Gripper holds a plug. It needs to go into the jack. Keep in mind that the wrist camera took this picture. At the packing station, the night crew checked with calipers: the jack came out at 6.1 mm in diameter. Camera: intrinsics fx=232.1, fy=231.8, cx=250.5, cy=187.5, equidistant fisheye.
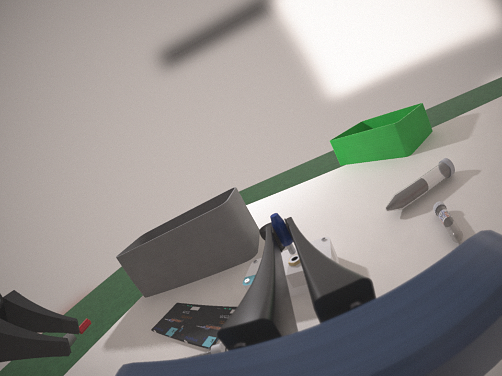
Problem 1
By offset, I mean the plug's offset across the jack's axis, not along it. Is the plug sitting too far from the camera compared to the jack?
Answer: No
